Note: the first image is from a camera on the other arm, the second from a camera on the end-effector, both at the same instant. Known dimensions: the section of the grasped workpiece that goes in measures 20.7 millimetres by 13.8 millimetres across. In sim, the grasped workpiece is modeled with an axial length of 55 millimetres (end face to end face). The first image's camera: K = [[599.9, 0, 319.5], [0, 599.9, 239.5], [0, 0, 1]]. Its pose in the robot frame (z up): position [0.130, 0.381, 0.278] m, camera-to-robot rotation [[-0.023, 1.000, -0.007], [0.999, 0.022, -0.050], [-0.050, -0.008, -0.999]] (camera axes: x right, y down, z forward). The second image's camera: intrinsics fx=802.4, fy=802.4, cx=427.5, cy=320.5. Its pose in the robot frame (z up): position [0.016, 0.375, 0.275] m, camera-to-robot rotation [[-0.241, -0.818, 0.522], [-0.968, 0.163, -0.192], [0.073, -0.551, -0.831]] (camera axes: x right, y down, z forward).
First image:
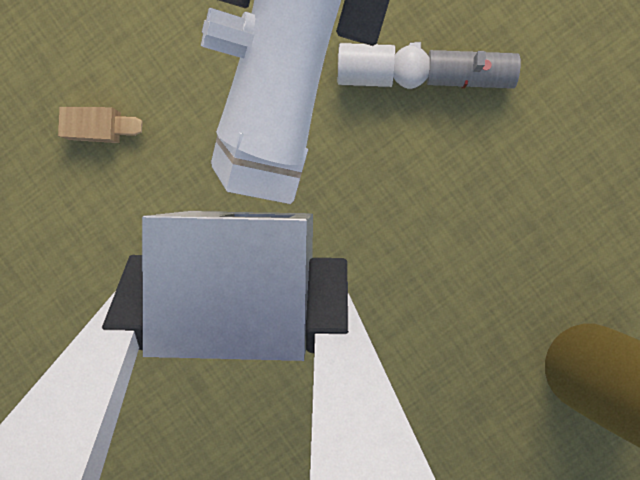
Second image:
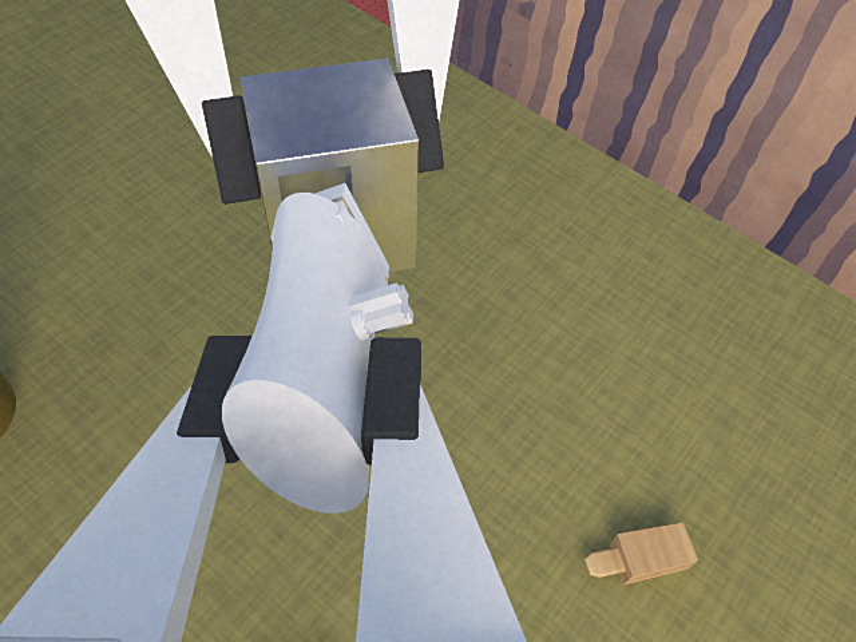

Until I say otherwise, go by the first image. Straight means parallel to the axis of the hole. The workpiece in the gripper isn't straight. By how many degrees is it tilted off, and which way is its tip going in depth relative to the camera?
14°, tip away from the camera

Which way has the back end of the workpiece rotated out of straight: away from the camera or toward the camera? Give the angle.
Toward the camera, 14°

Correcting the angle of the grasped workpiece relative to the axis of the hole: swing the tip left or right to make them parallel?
right

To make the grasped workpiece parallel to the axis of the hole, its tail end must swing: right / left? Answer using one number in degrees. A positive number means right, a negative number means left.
-13

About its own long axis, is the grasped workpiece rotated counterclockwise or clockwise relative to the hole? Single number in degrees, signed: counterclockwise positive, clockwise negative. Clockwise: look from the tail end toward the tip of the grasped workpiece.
22

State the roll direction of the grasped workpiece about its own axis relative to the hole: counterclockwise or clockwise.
counterclockwise

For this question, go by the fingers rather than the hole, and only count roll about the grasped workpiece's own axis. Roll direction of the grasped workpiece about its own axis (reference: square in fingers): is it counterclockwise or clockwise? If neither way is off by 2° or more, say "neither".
counterclockwise

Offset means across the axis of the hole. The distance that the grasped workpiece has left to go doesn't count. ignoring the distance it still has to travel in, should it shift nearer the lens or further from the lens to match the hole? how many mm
nearer the lens, 0.9 mm

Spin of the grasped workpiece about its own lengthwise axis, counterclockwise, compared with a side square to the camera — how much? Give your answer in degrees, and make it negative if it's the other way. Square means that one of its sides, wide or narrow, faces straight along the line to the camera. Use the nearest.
15

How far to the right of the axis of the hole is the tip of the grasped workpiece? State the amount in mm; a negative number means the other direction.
-2.2

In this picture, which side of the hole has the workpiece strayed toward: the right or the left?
It has strayed toward the left.
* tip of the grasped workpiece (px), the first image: (249, 184)
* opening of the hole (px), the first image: (259, 215)
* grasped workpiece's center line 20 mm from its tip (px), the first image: (273, 91)
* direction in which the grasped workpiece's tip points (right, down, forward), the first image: [-0.27, 0.92, 0.27]
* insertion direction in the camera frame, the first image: [-0.02, 1.00, 0.07]
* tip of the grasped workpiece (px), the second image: (336, 233)
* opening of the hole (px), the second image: (319, 210)
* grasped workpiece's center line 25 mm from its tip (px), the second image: (322, 316)
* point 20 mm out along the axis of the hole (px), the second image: (336, 284)
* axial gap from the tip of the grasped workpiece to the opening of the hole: 6.5 mm
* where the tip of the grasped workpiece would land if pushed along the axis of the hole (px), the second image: (330, 210)
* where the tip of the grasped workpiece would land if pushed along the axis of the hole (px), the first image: (249, 215)

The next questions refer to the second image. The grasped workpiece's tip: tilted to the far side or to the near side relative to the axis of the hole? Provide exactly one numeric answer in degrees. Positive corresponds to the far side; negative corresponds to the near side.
13

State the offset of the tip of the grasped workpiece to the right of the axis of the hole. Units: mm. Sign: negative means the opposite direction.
2.3

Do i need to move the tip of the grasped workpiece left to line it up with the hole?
yes
